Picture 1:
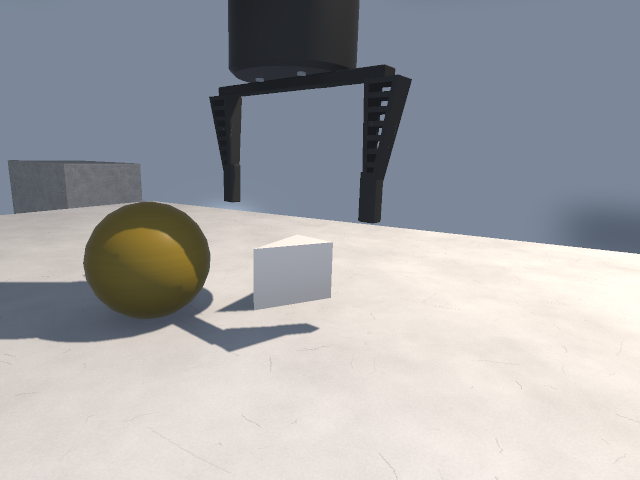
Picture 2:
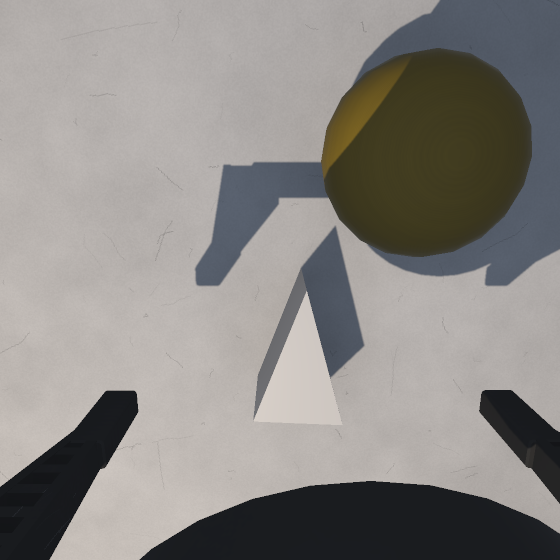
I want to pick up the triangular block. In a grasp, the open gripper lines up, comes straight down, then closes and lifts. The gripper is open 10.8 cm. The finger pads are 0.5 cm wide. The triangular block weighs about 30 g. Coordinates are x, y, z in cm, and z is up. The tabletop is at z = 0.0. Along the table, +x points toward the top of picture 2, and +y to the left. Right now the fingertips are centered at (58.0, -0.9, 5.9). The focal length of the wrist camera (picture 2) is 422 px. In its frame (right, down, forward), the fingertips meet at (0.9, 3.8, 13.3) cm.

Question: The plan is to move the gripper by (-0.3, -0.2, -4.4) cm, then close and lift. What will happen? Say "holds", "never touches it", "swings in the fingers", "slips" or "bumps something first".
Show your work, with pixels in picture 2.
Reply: Open fingertips: (176, 352) and (434, 352)
Their height above the table: 1.5 cm
Way in: clear.
The fingers overlap it by 2.3 cm from their tips.
Width at the pads: 2.2 cm
Once gripped, the pads press on it about 20° from head-on.
Weight: about 30 g
Center of mass: (298, 359), 0.1 cm horizontally from the middle of where it's gripped
The pads can hold that.
Answer: holds
